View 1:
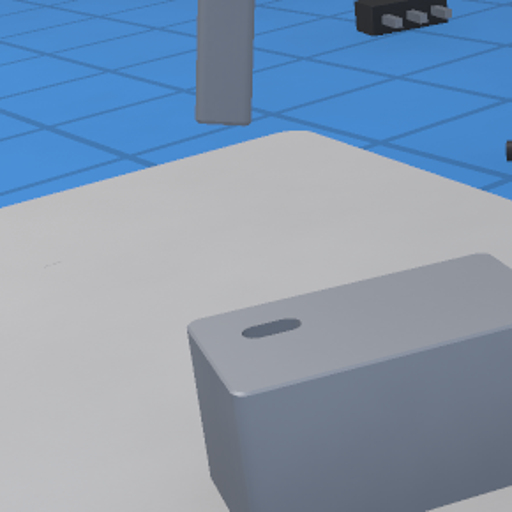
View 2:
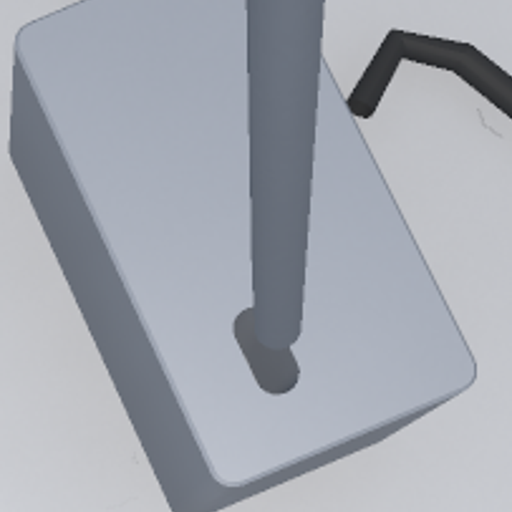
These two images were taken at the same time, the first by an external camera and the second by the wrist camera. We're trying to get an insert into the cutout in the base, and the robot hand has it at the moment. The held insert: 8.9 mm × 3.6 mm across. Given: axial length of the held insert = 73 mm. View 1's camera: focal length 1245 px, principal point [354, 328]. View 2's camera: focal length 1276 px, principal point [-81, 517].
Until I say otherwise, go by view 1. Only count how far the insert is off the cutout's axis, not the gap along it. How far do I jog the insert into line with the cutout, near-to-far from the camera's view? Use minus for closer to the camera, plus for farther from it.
-7 mm

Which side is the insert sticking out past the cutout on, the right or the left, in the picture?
left

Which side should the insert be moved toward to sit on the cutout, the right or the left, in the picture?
right

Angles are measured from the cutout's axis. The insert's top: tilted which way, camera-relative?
Away from the camera.

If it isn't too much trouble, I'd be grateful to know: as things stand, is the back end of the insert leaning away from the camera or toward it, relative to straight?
Away

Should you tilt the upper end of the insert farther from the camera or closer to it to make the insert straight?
closer

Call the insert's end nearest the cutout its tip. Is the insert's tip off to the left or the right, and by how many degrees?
The left, 9.1°

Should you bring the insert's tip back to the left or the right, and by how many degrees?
The right, 9.1°
